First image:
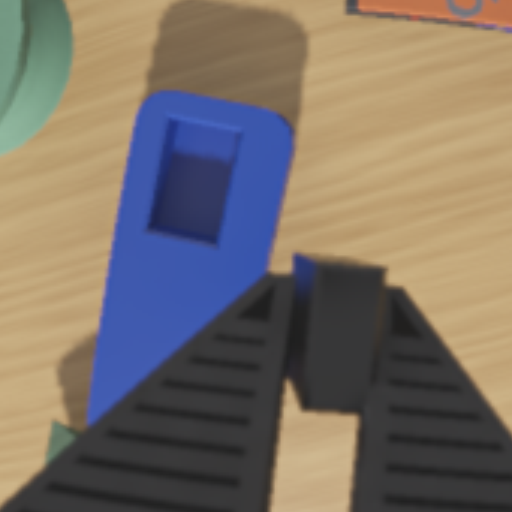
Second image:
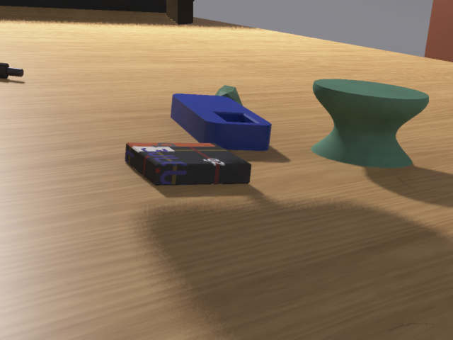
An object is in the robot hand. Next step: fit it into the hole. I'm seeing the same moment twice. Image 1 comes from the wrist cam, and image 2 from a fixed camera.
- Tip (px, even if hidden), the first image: (313, 309)
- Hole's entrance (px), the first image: (191, 181)
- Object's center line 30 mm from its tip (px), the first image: (343, 339)
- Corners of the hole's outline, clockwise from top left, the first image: (168, 117), (239, 132), (215, 245), (146, 229)
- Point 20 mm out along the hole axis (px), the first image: (168, 187)
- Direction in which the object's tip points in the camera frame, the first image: [-0.13, -0.10, 0.99]
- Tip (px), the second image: (179, 20)
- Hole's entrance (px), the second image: (235, 117)
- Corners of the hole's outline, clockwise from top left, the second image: (214, 111), (243, 113), (258, 122), (228, 121)
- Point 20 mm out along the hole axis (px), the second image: (239, 78)
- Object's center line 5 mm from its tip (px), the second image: (179, 10)
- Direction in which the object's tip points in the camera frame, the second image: [-0.02, 0.91, 0.41]
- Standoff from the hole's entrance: 46.2 mm
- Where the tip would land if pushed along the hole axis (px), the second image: (171, 110)
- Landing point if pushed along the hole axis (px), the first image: (324, 260)
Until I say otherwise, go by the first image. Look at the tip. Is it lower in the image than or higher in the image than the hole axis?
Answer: Lower
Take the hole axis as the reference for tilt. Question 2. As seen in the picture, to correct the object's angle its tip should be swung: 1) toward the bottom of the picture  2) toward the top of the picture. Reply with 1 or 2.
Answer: 2
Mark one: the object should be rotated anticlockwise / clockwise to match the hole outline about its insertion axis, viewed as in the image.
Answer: clockwise
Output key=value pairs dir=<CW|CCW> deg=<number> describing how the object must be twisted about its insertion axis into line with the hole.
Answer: dir=CW deg=7
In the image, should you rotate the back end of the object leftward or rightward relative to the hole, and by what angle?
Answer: Leftward, 9°
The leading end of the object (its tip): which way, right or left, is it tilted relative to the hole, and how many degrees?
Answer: Left, 9°
